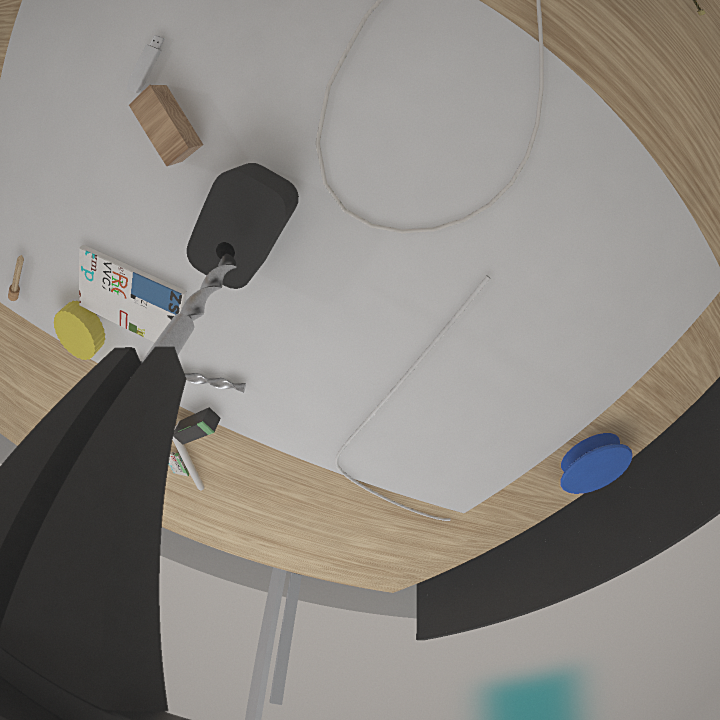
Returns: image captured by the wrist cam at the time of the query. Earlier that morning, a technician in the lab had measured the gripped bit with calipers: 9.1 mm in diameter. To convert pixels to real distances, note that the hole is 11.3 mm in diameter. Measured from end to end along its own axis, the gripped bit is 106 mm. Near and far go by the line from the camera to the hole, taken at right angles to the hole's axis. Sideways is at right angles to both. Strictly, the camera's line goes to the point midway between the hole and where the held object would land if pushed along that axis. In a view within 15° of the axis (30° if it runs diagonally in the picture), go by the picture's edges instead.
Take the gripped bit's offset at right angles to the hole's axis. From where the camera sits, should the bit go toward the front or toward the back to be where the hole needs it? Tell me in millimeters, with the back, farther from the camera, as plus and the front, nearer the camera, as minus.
+6.7 mm

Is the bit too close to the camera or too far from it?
Too close

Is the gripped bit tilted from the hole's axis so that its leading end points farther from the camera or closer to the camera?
farther

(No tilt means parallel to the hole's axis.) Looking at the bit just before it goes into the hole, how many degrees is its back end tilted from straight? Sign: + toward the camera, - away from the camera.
+3°
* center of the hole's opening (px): (225, 251)
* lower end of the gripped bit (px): (230, 260)
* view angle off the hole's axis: 32°
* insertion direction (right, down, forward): [0.07, -0.62, 0.78]
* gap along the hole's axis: 12.8 mm
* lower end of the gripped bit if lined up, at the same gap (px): (215, 261)
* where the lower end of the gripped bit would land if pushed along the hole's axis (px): (239, 251)
